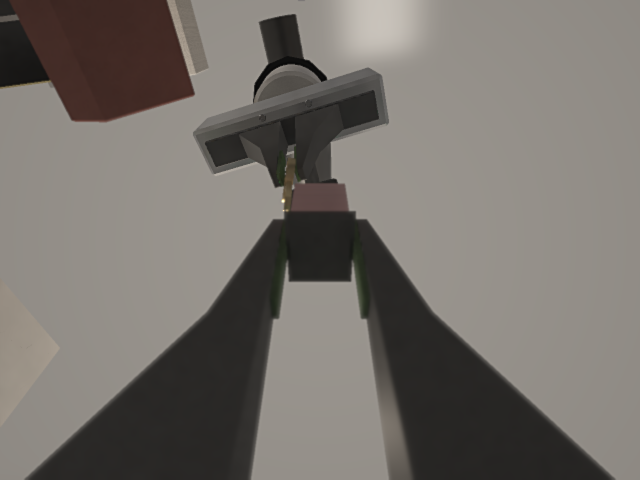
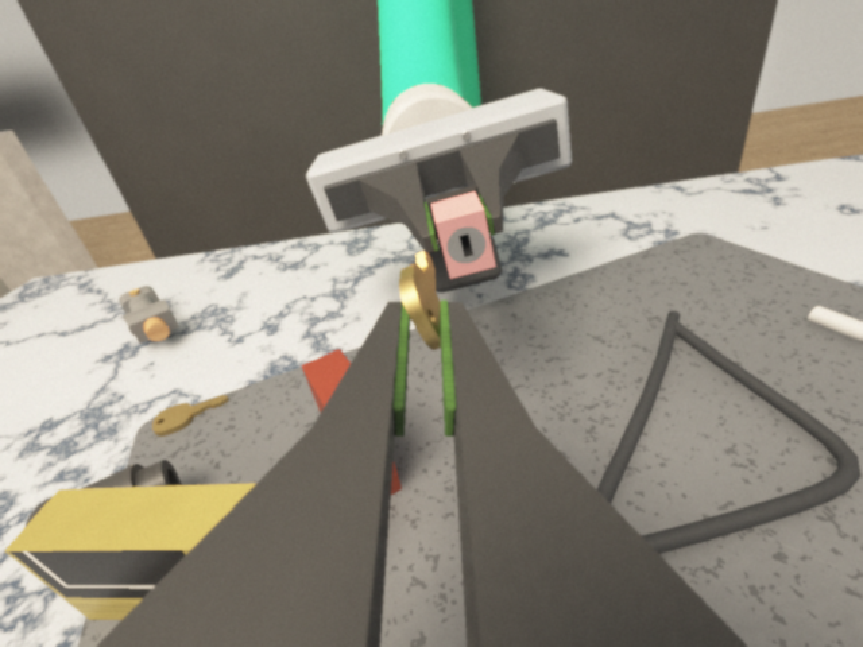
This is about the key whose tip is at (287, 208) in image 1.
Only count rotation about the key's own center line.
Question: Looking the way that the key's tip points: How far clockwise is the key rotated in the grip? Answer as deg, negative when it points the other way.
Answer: -27
